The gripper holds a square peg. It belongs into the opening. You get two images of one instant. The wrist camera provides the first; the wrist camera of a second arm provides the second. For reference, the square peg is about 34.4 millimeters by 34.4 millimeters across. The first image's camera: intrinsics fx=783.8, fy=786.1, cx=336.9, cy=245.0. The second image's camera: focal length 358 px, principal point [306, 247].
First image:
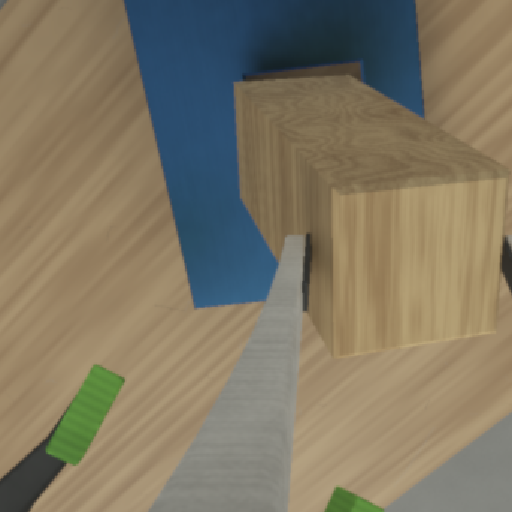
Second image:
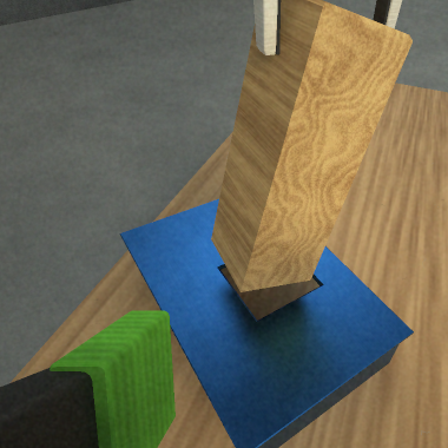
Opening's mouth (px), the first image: [310, 125]
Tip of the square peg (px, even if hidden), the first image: [293, 135]
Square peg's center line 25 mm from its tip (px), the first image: [315, 158]
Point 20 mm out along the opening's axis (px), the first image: [308, 145]
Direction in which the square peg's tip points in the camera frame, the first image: [-0.29, -0.37, 0.88]
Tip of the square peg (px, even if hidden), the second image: [260, 261]
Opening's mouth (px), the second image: [269, 276]
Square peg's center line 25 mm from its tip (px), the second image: [274, 216]
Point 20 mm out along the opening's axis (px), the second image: [270, 247]
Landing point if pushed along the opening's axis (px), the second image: [260, 278]
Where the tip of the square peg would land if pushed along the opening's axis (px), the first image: [295, 124]

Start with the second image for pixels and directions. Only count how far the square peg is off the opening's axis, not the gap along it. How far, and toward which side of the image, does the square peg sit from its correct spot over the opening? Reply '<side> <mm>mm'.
left 4.5mm

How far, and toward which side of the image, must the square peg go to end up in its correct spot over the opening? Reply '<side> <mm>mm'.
right 4.5mm

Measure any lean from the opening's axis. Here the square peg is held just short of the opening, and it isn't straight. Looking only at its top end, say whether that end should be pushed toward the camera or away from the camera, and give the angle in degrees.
Toward the camera, 9°

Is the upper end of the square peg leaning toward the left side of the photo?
No

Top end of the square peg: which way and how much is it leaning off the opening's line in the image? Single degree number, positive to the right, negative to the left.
14°

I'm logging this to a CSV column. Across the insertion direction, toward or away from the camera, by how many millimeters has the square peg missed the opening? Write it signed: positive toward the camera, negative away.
1.6

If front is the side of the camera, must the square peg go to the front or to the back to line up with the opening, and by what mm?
To the back, 1.6 mm.

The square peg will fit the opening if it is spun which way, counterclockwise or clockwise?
counterclockwise

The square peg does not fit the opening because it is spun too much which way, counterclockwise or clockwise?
clockwise
